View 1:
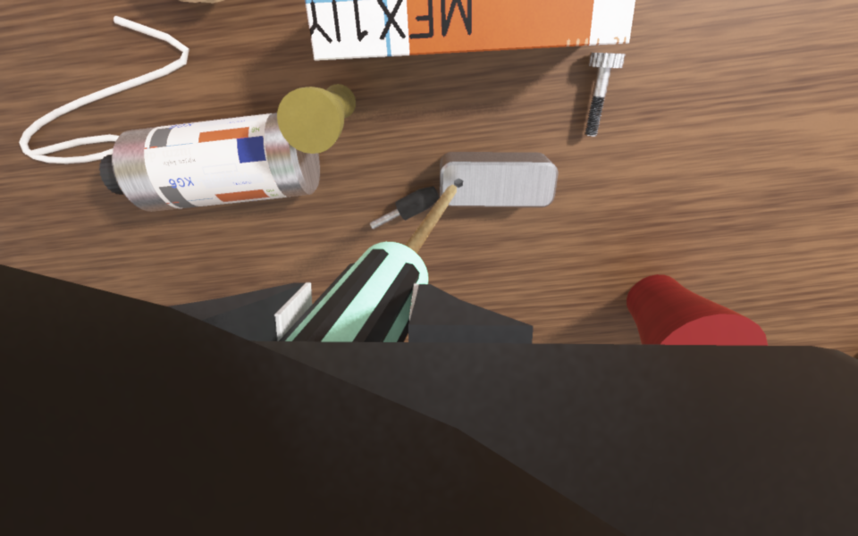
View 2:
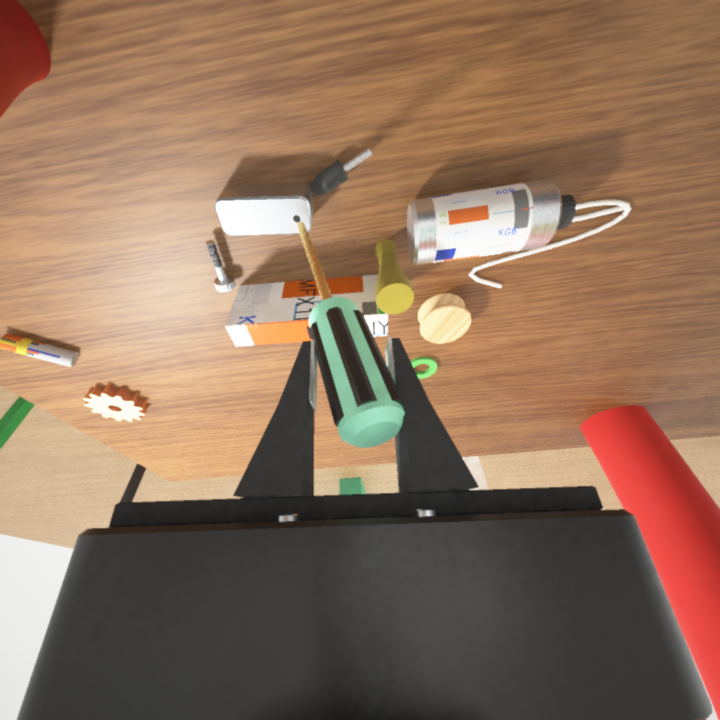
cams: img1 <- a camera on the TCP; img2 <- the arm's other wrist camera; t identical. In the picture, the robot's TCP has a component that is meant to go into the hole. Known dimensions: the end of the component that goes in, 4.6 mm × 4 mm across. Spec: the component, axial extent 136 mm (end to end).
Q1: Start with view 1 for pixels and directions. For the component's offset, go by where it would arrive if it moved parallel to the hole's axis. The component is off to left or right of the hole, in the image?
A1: Left
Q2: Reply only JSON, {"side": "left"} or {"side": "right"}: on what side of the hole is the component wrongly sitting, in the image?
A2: {"side": "left"}
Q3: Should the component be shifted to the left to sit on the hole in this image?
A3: No
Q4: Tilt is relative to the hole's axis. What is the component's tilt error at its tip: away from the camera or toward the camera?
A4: The tip is off by 3° away from the camera.
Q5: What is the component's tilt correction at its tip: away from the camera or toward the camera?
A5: The tip needs 3° toward the camera.
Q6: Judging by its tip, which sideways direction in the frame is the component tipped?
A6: Right
